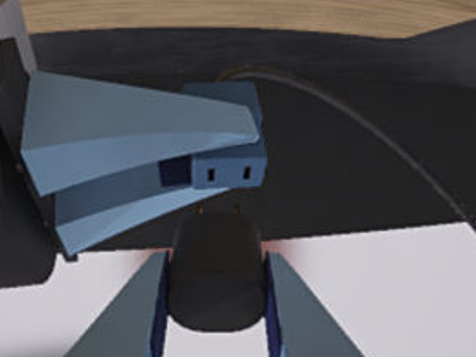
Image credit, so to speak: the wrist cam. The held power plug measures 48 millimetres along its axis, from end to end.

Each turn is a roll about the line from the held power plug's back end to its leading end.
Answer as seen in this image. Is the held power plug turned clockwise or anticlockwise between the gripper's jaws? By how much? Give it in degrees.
0°

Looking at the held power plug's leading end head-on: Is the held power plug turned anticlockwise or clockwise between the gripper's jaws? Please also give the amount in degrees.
0°
